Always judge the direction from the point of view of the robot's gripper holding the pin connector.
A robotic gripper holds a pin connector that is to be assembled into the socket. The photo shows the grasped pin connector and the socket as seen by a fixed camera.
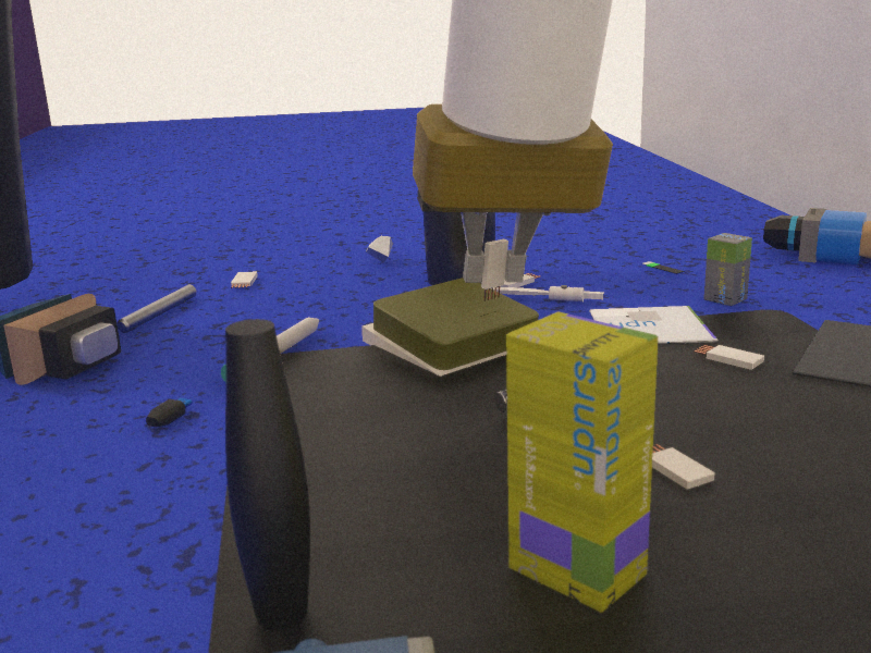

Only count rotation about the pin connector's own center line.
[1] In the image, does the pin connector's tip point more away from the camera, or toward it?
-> away

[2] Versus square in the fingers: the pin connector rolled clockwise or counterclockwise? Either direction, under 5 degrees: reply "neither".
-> counterclockwise
